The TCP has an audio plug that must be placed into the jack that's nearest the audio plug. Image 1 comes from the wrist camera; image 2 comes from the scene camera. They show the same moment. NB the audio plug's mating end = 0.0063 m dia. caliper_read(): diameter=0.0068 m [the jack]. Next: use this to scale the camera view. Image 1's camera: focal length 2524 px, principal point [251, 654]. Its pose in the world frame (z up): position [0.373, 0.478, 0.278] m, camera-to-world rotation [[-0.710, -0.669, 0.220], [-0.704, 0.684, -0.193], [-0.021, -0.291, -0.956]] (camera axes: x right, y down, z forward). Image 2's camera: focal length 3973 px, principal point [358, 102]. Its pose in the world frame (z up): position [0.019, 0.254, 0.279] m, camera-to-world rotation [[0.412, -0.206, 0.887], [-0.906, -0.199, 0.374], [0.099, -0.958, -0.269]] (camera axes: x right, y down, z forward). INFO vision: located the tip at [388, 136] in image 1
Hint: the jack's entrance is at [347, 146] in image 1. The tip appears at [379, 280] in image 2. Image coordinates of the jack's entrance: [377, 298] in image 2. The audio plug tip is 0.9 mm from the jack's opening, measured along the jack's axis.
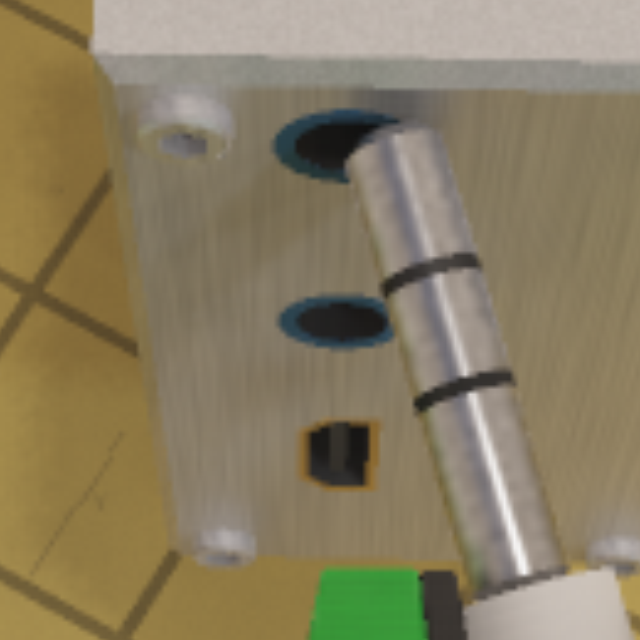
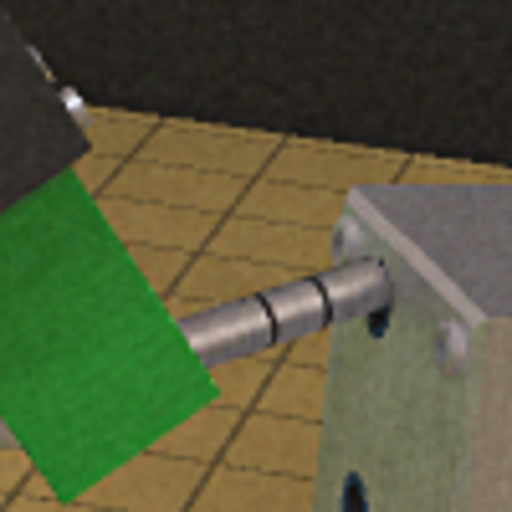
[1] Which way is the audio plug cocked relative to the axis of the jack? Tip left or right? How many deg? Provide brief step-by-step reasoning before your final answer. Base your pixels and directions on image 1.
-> Tip at [388, 136]
30 mm back along its center line: [524, 597]
If it were straight, that would be at [381, 595]
The difference has a component of 146.9 px right
At about 16.65 px/mm, that's 146.9 / 16.65 = 8.8 mm
Its rear end leans asin(8.8 / 30) = 17° that way, so its tip points left
Final answer: left, 17°
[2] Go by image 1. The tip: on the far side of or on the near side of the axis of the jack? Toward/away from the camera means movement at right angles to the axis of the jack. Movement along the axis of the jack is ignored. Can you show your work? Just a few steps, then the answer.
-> Image 1: tip at [388, 136], jack at [347, 146]
Image 2: tip at [379, 280], jack at [377, 298]
Let g be the gap along the axis, d the offset away from image 1's camera, and s the offset to the right in image 1
s ≈ 2.6 mm
In image 1 it looks -0.7 mm out along the axis: 0.88 g + 0.47 d = -0.7
In image 2 it looks -2.1 mm across the axis (down is positive): 0.95 d + 0.32 s = -2.1
Solving: g = 0.9 mm, d = -3.1 mm
Final answer: near side
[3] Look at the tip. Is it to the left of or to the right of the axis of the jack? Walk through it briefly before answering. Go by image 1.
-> Tip at [388, 136], jack at [347, 146]
Gap along the axis ≈ 0.9 mm
Pushed straight in, it lands at [388, 123]
Its miss has a component of 40.8 px right
Scale that way ≈ 15.81 px/mm
Offset = 40.8 / 15.81 = 2.6 mm
Final answer: right
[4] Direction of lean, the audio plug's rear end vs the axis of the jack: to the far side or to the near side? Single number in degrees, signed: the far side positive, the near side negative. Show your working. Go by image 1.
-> If it were straight, the audio plug would be seen about 62° from end-on
It's seen about 73° from end-on
Its rear end leans 73 - 62 = 11° to the far side, so its tip points to the near side
Final answer: 11
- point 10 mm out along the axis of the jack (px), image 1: [344, 291]
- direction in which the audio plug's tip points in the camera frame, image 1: [-0.27, -0.96, 0.11]
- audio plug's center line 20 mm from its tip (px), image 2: [236, 329]
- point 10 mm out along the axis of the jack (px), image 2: [295, 299]
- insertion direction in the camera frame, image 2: [0.94, 0.00, 0.33]
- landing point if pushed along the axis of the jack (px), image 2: [387, 280]
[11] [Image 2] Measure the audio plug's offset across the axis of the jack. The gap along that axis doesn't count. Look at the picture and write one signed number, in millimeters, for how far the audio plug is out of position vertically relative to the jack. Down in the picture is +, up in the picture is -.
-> -2.1 mm
